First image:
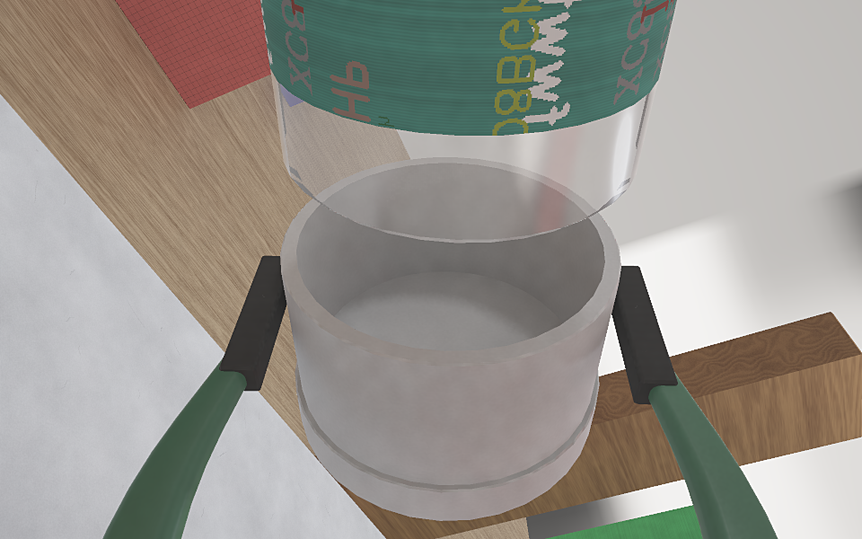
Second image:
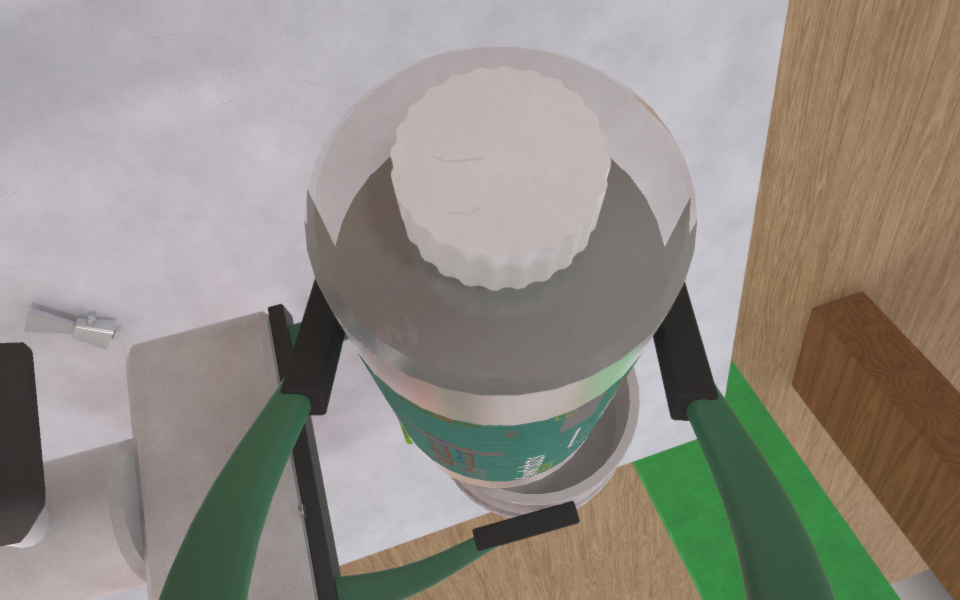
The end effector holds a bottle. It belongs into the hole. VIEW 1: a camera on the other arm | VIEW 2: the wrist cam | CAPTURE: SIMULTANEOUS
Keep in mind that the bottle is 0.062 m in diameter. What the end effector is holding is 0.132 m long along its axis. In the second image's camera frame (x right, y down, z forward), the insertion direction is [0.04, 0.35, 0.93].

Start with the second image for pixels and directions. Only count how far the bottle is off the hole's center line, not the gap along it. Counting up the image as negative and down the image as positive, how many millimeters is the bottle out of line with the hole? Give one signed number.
+4.2 mm
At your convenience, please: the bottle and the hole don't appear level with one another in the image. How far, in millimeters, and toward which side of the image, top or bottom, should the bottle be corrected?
Toward the top, 4.2 mm
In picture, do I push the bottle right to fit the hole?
Yes
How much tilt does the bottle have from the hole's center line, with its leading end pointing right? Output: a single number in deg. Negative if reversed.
-1
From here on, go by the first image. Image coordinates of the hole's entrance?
[450, 240]
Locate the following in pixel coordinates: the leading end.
[458, 148]
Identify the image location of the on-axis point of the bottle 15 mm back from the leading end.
[462, 67]
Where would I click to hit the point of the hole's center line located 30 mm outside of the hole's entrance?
[453, 115]
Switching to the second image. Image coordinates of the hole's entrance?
[531, 394]
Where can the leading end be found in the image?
[497, 386]
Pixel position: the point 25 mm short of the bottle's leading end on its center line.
[497, 364]
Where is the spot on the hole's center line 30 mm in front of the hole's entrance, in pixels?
[534, 372]
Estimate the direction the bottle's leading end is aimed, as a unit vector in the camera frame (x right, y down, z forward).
[0.02, 0.35, 0.94]
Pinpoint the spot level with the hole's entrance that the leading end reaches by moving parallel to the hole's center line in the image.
[499, 406]
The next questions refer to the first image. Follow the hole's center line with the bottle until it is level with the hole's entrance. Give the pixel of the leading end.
[454, 275]
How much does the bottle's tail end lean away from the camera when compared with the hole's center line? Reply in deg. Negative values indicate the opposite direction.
1
